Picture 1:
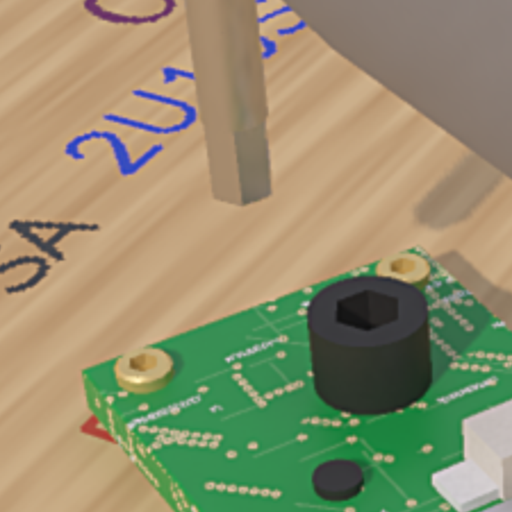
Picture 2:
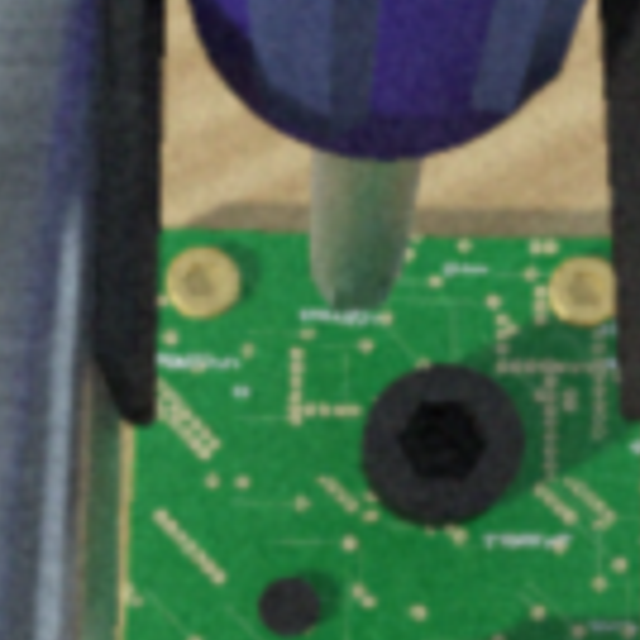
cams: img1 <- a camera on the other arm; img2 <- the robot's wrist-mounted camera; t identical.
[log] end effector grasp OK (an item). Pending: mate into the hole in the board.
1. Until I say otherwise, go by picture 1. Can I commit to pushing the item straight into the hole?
Not yet. Roll the item 2° clockwise, as seen from its tail end. Shift the item 12.3 mm right and 7.4 mm to the near side. Then guide it straight in.
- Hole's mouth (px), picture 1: [367, 310]
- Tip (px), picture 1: [243, 191]
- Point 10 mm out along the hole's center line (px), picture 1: [361, 237]
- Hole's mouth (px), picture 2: [443, 440]
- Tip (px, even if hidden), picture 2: [355, 274]
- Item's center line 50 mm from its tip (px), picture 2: [371, 104]
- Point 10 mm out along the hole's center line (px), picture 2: [450, 424]
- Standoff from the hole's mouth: 12.5 mm
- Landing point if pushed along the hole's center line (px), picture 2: [352, 303]
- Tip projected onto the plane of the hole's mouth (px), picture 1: [254, 282]
